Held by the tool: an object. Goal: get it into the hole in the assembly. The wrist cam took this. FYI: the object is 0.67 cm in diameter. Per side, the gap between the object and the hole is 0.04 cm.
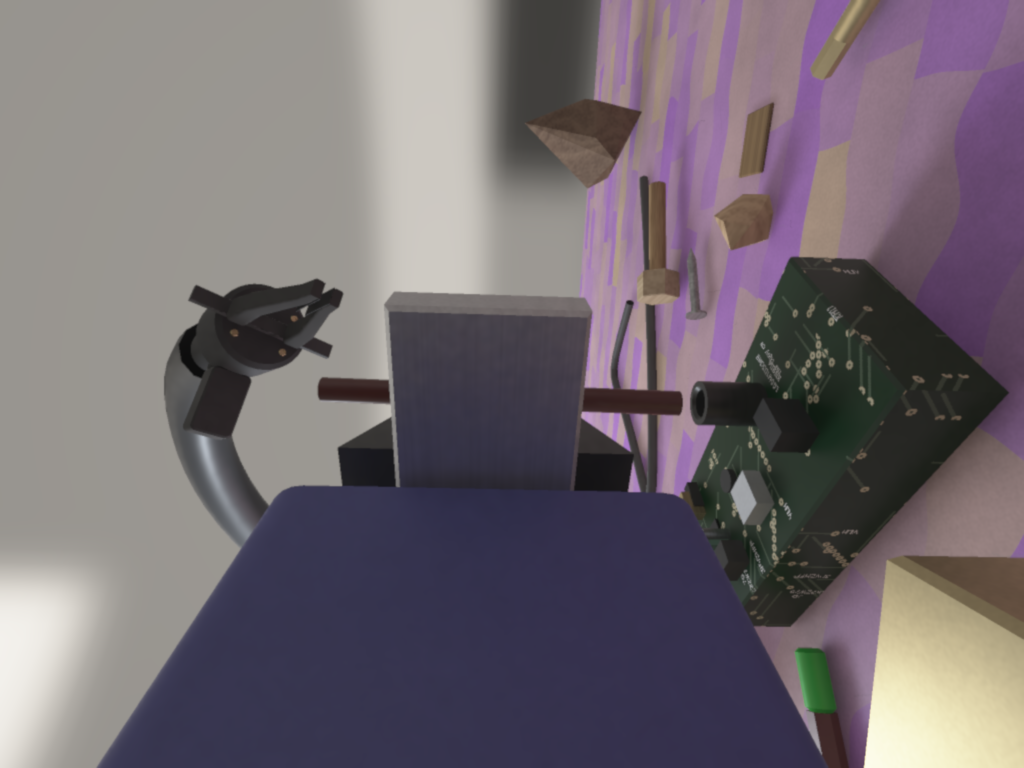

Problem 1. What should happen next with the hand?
Tilt the object's back end 2 degrees toward the viewer, pivoting on its leading end. Shift the object 1.2 mm away from the viewer. Then slide it straight in.

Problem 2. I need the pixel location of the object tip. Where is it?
(678, 403)

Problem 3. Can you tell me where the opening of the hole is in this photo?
(698, 403)

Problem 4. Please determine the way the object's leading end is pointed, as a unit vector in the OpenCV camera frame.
[1.00, 0.04, -0.01]

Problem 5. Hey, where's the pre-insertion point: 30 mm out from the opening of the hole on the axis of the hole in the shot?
(588, 400)

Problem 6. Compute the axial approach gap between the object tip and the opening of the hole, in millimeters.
5.7

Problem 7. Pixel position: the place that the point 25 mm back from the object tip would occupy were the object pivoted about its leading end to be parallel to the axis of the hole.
(586, 401)

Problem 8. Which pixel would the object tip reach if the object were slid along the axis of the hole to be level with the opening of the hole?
(700, 403)

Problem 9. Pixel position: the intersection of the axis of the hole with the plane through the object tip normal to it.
(677, 402)
